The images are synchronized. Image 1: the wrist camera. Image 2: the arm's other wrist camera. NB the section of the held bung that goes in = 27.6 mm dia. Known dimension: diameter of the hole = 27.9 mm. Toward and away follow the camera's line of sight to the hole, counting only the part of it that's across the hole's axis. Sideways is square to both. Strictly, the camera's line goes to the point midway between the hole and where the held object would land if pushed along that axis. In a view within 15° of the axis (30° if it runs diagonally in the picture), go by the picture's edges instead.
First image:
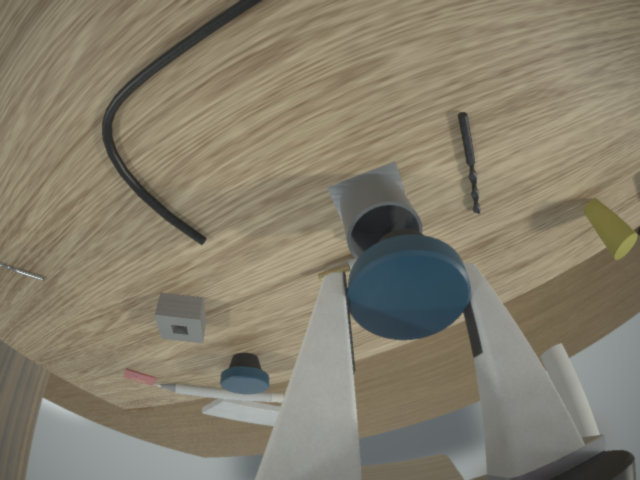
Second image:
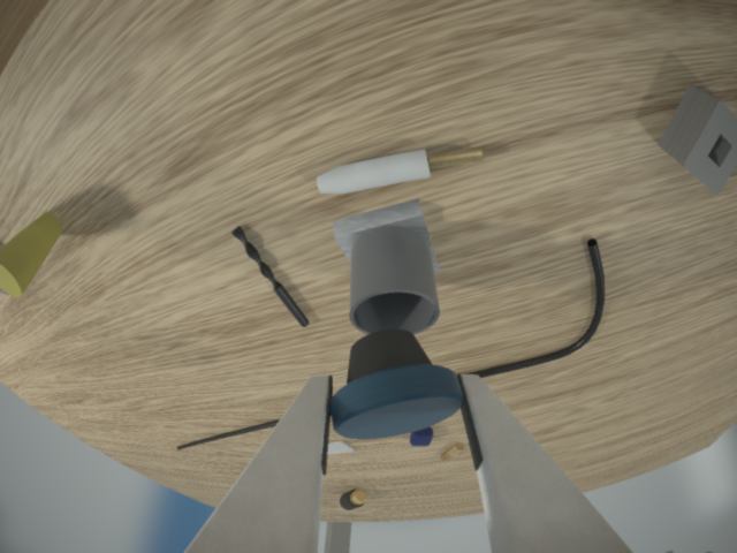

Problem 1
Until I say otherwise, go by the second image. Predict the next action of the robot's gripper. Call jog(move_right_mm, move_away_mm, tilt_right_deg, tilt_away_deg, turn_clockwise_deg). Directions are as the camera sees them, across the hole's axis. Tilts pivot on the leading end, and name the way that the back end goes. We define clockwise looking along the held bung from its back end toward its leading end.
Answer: jog(4.2, 0.5, -10, 0, 0)
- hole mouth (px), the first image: (385, 236)
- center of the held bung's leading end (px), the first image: (403, 253)
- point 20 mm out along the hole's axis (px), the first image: (398, 268)
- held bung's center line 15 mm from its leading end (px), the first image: (407, 281)
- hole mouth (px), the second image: (394, 316)
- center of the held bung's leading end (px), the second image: (383, 346)
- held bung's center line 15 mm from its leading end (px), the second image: (393, 389)
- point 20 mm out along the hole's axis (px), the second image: (397, 371)
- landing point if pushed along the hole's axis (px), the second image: (382, 316)
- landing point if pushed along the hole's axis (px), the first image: (396, 236)
